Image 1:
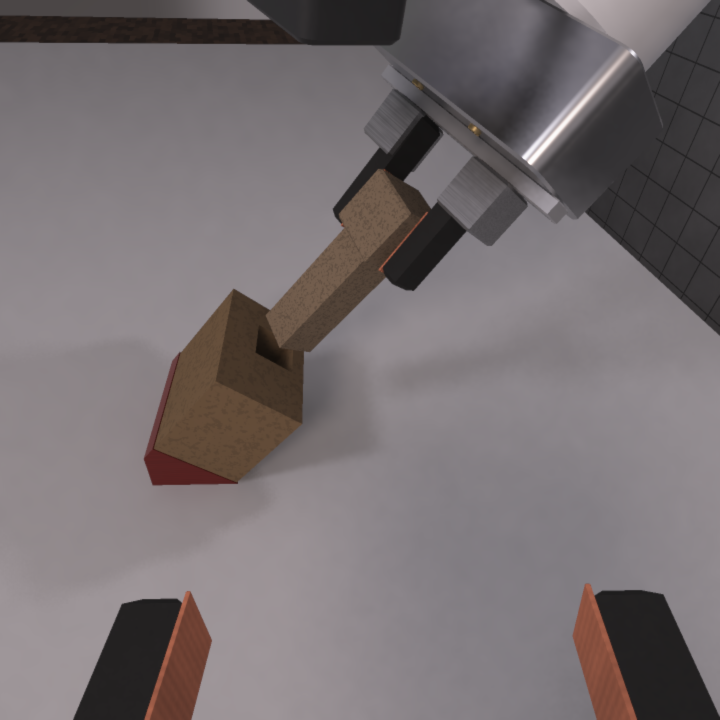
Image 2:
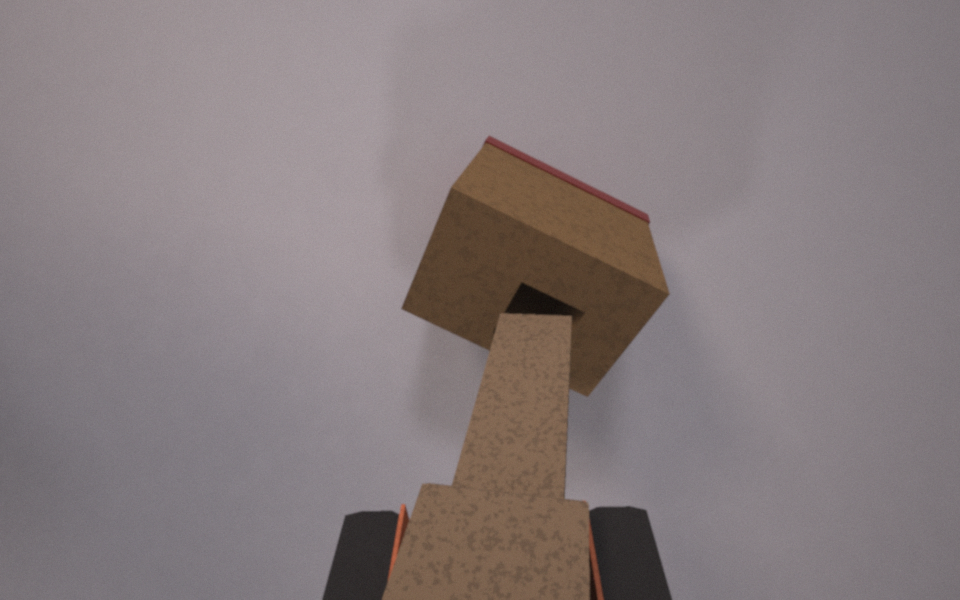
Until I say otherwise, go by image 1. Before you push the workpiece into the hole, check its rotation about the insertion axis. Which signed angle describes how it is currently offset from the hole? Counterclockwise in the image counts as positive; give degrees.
+28°
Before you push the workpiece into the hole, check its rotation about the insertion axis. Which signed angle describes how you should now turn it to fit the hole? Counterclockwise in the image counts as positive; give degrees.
-28°
